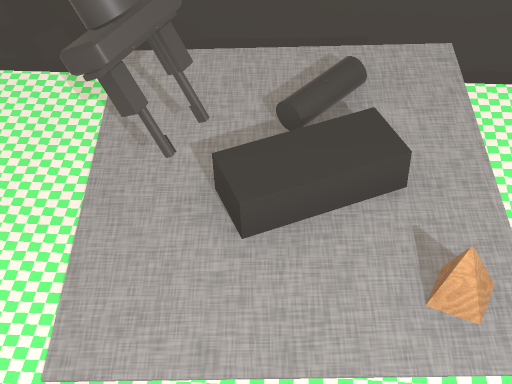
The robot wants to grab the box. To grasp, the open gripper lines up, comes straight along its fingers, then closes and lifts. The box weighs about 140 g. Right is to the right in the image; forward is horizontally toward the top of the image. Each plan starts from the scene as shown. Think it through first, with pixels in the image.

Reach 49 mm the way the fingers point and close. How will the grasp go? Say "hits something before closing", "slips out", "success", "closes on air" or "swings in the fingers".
Open fingertips: (199, 195) and (227, 163)
Their height above the table: 11 mm
Way in: clear.
The fingers overlap it by 3 mm from their tips.
They meet a corner or a slope.
That's too steep for friction to hold.
Answer: slips out

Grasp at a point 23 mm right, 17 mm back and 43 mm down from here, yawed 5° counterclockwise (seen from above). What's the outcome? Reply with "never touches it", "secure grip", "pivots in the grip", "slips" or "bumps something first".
Open fingertips: (203, 199) and (227, 166)
Their height above the table: 11 mm
Way in: clear.
The fingers overlap it by 15 mm from their tips.
They meet a corner or a slope.
That's too steep for friction to hold.
Answer: slips

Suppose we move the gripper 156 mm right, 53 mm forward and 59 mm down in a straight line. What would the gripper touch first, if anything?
Path of the gripper's tip: (188, 137) to (349, 144)
Height above the table: 54 mm to -5 mm
After 34 mm, a finger hits the box at (211, 153).
Answer: The box
